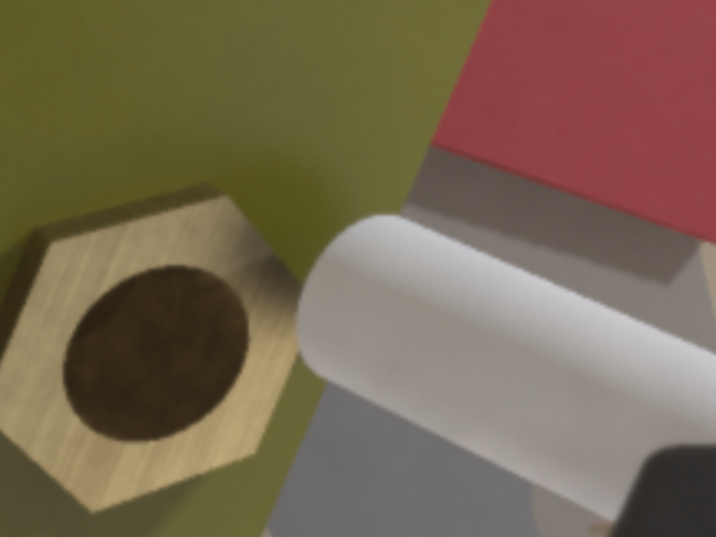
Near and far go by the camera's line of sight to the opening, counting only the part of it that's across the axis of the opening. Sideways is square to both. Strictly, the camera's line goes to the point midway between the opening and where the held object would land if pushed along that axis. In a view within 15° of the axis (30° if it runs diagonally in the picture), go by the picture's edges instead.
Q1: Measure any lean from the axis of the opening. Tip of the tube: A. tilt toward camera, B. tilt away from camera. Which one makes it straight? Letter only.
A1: B
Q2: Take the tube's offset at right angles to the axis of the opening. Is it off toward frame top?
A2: Yes
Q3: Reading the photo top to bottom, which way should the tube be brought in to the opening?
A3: Toward the bottom
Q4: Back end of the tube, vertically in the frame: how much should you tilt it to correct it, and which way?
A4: 8°, down
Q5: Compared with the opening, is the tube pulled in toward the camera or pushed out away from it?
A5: Pushed out
